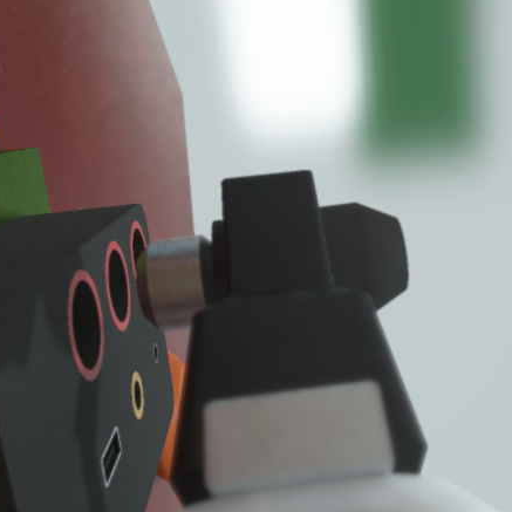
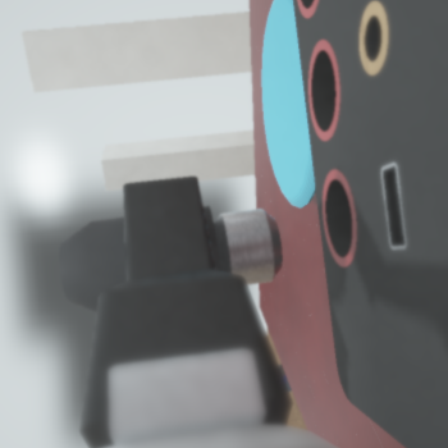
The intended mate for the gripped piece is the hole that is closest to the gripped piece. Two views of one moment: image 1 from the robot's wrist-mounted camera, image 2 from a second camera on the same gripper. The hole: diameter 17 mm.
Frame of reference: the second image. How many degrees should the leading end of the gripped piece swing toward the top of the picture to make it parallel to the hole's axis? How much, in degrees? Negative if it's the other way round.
-1

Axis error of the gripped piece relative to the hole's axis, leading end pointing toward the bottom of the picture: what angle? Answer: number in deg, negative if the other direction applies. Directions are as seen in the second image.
-1

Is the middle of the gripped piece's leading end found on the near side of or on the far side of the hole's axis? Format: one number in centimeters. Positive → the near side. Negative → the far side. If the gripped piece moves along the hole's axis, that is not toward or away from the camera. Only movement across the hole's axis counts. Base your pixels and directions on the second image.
-0.67

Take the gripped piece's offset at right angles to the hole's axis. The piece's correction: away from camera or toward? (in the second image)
Toward the camera.

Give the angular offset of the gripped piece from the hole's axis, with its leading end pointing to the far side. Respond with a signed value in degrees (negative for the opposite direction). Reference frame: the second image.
-1

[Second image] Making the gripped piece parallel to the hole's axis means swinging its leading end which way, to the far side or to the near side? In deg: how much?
far side, 1°

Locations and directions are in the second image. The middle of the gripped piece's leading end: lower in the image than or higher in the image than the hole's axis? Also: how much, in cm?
lower, 0.39 cm
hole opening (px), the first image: [87, 324]
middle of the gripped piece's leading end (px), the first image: [144, 288]
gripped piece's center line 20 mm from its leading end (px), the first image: [254, 273]
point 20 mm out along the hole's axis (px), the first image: [193, 311]
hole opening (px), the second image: [338, 218]
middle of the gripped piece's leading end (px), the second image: [276, 243]
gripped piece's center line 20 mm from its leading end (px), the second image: [188, 255]
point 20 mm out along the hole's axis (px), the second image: [246, 229]
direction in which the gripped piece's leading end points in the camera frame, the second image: [0.99, -0.13, 0.04]
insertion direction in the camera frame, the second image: [0.99, -0.11, 0.06]
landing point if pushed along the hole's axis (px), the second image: [330, 237]
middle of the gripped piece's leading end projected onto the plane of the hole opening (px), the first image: [74, 296]

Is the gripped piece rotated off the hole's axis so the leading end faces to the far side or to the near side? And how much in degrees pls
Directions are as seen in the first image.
far side, 1°
